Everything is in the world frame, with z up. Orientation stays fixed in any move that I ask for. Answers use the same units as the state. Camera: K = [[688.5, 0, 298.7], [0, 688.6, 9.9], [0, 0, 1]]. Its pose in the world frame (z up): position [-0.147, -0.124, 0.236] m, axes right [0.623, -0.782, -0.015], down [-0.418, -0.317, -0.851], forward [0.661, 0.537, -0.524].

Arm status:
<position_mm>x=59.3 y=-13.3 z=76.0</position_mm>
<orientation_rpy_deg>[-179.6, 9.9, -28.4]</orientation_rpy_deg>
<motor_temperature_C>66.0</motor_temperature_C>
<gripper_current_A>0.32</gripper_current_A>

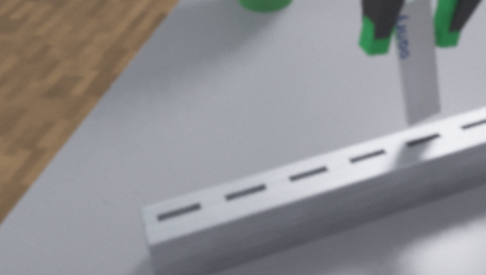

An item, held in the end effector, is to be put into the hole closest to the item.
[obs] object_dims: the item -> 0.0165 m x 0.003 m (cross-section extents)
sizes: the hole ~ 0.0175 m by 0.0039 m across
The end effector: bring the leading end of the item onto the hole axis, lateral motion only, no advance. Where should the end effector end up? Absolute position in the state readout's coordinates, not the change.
x=54.0 y=-17.1 z=76.0
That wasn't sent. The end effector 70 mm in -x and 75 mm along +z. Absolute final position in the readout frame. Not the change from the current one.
x=-10.7 y=-13.3 z=151.0
